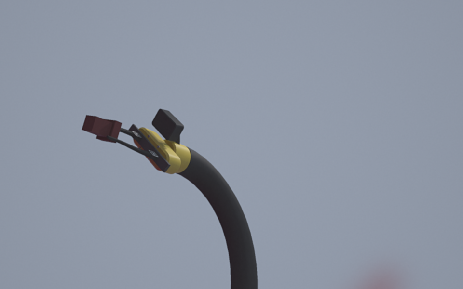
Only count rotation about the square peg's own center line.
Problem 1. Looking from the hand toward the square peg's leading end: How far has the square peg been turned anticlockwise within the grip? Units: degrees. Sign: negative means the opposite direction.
-29

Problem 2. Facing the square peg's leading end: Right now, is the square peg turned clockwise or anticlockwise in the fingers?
Anticlockwise

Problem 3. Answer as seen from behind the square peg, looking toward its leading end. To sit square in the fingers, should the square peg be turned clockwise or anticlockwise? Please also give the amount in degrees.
Anticlockwise, 29 degrees
